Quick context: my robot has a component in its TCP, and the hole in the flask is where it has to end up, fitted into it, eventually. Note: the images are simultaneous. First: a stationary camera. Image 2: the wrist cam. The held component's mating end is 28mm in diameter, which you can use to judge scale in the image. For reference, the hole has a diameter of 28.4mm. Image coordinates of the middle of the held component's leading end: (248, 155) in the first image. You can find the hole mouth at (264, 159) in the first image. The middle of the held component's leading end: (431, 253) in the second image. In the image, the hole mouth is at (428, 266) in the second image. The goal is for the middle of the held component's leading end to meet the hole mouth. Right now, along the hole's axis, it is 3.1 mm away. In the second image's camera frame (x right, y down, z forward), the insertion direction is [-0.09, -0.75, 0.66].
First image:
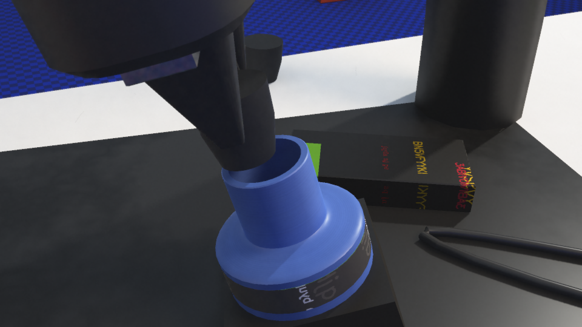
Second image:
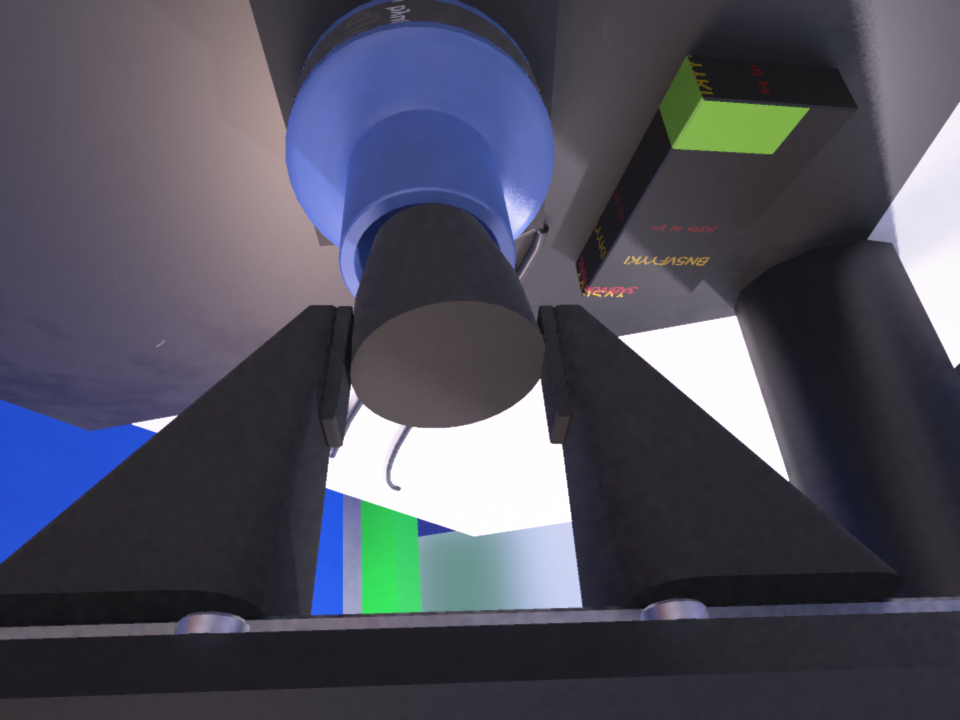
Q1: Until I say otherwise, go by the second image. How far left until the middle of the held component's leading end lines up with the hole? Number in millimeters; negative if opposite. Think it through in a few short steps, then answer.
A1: Leading end at (431, 253), hole at (428, 266)
Gap along the axis ≈ 3.1 mm
Pushed straight in, it lands at (430, 243)
Its miss has a component of 2.9 px right
Scale that way ≈ 5.3 px/mm
Offset = 2.9 / 5.3 = 0.5 mm
So: +0.5
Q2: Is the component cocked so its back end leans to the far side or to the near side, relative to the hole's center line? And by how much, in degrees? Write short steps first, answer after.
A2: If it were straight, the component would be seen about 38° from end-on
It's seen about 39° from end-on
Its back end leans 39 - 38 = 1° to the far side, so its leading end points to the near side
So: Far side, 1 deg
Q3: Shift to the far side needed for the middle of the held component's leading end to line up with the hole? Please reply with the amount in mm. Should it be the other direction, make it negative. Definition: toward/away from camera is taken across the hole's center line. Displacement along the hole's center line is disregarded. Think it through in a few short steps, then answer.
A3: The second image: leading end at (431, 253), hole at (428, 266)
The first image: leading end at (248, 155), hole at (264, 159)
Let g be the gap along the axis, d the offset away from the second image's camera, and s the offset to the right in the second image
s ≈ 0.5 mm
In the second image it looks -2.3 mm out along the axis: 0.63 g + 0.77 d = -2.3
In the first image it looks 3.4 mm out along the axis: 0.85 g - 0.09 d + 0.51 s = 3.4
Solving: g = 3.1 mm, d = -5.5 mm
So: +5.5
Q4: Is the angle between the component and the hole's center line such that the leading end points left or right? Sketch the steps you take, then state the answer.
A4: Leading end at (431, 253)
20 mm back along its center line: (444, 333)
If it were straight, that would be at (435, 332)
The difference has a component of 8.2 px right
At about 6.27 px/mm, that's 8.2 / 6.27 = 1.3 mm
Its back end leans asin(1.3 / 20) = 4° that way, so its leading end points left
So: Left
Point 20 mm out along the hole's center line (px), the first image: (248, 114)
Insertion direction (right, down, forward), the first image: [0.26, 0.80, 0.54]
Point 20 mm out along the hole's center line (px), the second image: (433, 341)
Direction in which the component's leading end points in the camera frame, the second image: [-0.16, -0.75, 0.64]
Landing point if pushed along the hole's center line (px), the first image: (250, 162)
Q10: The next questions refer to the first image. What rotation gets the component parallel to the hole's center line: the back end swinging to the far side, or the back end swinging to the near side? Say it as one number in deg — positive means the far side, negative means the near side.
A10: -3
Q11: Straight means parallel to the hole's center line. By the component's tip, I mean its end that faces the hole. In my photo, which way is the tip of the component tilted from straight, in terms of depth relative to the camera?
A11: Toward the camera
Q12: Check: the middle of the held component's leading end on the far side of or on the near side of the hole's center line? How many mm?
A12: Far side, 1.6 mm
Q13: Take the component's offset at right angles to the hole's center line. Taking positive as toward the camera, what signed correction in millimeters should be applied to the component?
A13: +1.6 mm
